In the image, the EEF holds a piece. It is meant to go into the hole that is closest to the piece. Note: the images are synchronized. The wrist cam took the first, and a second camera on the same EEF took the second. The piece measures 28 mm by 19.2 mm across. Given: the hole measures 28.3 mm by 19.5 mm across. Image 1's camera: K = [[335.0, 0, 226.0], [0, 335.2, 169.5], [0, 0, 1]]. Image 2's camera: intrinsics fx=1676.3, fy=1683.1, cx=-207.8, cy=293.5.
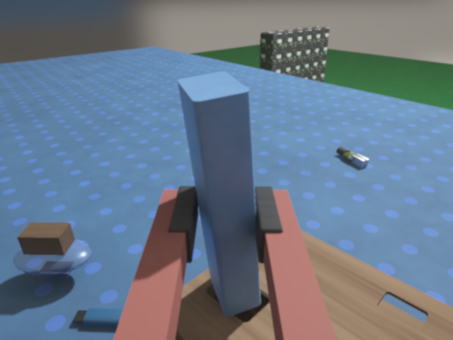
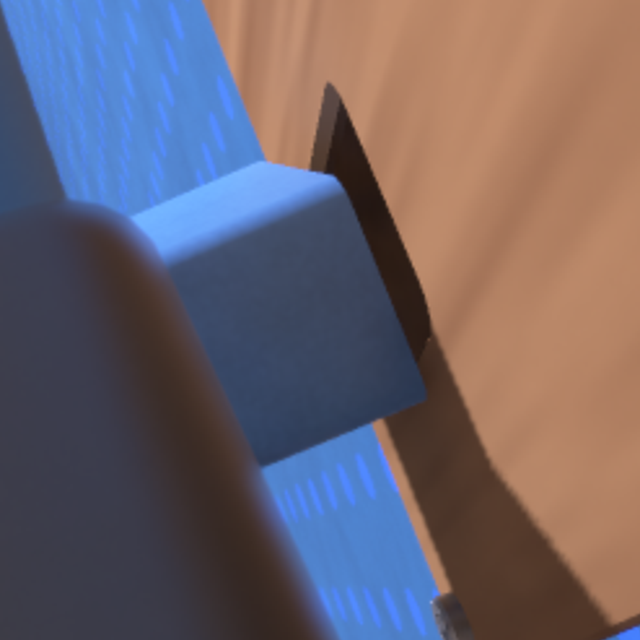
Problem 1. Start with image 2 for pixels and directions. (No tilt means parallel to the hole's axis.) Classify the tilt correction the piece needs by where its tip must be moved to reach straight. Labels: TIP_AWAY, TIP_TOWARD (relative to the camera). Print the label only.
TIP_TOWARD
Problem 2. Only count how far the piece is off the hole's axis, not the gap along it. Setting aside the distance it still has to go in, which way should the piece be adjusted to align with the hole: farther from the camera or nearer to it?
Nearer
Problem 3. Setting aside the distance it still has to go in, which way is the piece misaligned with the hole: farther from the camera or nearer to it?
Farther
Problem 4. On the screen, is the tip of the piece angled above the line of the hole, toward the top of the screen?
Yes
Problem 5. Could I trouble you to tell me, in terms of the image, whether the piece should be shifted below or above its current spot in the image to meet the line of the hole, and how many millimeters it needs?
Above, 1 mm
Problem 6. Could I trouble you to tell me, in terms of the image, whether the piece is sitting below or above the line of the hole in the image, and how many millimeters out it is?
Below, 1 mm
